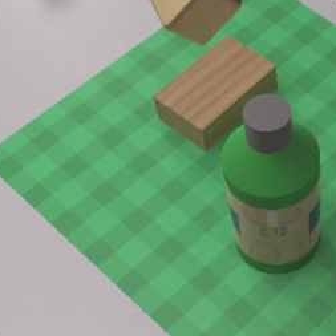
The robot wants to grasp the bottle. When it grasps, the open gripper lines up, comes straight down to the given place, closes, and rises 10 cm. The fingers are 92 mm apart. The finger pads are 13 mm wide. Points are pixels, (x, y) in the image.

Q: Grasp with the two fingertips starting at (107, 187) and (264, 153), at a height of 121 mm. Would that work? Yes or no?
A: No
